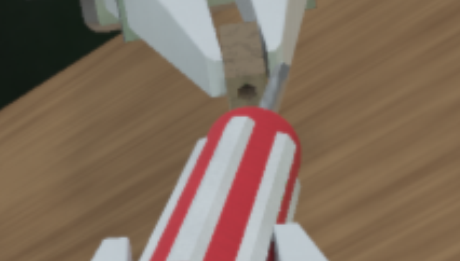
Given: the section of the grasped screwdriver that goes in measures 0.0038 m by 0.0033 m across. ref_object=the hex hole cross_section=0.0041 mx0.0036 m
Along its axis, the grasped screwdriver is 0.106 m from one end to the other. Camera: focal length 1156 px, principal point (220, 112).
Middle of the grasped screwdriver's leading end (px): (282, 70)
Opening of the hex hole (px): (247, 92)
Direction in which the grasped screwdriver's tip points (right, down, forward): [0.16, -0.34, 0.93]
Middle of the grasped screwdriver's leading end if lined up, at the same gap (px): (248, 96)
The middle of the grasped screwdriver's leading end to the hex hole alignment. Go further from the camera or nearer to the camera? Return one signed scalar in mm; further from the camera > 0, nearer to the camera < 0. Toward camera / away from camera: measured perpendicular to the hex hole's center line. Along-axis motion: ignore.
5
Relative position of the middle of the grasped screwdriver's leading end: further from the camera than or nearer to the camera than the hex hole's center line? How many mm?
Nearer, 5 mm
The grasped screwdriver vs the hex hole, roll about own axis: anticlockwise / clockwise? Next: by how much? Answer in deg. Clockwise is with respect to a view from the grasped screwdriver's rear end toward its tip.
Can't tell exactly from this view: somewhere between 12.0° clockwise and 21.0° anticlockwise. I'd look again from closer, or from another side.
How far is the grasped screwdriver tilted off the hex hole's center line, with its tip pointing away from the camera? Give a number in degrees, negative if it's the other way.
14.3
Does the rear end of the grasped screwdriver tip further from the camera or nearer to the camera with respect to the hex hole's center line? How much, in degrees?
Nearer, 14.3°
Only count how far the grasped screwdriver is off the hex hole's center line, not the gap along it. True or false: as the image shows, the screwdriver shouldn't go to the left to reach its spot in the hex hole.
False
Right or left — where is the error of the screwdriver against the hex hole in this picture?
Right
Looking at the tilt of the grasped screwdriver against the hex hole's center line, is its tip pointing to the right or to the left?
Right
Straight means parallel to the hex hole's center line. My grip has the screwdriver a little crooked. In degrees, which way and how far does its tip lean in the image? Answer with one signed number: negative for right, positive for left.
-10.1°
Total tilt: 17.4°
